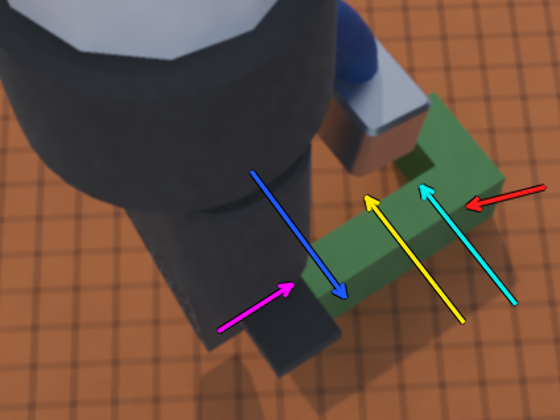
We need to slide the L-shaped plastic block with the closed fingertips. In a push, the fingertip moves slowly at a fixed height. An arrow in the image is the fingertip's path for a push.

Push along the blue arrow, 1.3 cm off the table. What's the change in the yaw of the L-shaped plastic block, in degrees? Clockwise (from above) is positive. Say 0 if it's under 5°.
-26
